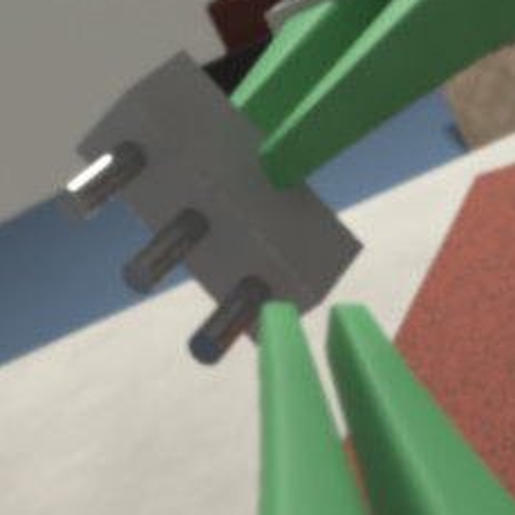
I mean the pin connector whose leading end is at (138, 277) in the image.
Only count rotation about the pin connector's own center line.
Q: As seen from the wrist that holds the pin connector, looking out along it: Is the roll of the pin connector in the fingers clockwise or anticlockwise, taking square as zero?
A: Clockwise

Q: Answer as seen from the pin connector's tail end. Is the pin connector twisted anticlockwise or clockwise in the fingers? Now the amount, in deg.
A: Clockwise, 19°

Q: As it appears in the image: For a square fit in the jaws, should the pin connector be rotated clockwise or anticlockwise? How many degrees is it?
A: Clockwise, 19°

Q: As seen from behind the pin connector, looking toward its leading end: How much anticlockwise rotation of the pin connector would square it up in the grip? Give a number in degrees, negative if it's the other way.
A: 19
